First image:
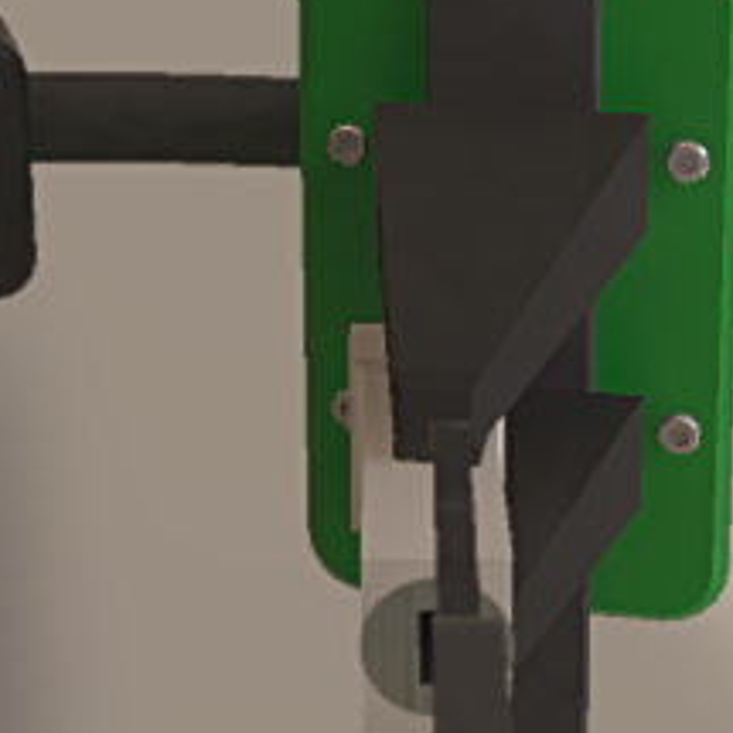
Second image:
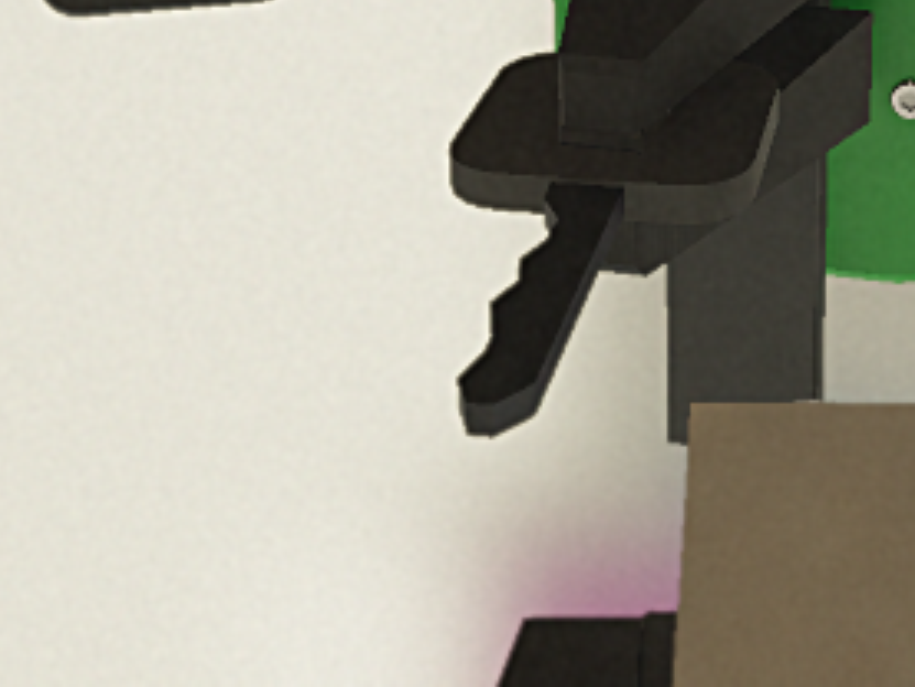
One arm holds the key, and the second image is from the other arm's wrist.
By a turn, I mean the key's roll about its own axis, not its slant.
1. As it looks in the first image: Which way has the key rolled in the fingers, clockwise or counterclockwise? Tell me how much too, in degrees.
0°

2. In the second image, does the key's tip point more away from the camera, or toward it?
Toward

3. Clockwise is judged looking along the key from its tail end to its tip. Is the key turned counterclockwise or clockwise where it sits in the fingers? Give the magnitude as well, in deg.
0°
